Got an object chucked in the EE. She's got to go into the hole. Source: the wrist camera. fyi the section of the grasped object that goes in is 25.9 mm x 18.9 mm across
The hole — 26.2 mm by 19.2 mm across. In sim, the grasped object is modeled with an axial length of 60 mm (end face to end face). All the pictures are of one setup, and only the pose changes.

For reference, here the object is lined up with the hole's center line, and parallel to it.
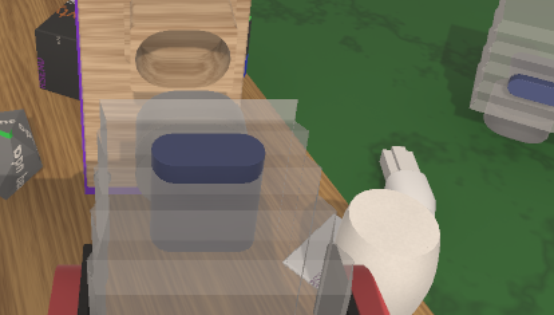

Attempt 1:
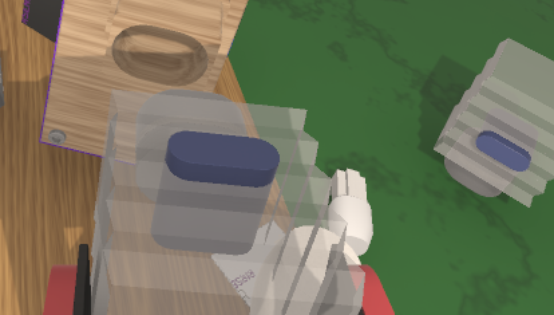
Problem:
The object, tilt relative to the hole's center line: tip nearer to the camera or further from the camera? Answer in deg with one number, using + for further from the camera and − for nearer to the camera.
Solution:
6.4
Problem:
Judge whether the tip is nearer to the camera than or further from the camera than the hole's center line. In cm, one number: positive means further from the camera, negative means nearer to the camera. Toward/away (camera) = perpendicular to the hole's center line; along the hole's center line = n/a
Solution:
0.0
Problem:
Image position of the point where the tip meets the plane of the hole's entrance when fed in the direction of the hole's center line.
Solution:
[194, 62]

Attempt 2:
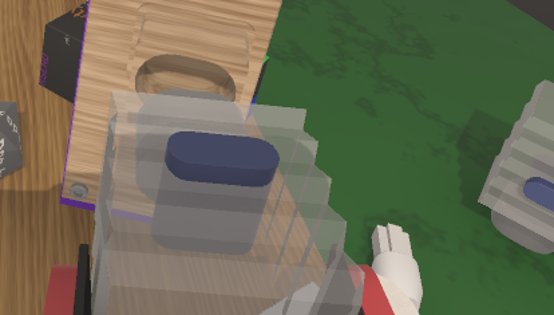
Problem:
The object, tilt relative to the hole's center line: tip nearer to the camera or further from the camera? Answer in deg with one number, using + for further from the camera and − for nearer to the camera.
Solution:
-1.4
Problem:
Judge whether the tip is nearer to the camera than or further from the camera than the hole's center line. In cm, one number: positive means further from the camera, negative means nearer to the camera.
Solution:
0.0
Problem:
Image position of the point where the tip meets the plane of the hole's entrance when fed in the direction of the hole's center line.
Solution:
[192, 90]
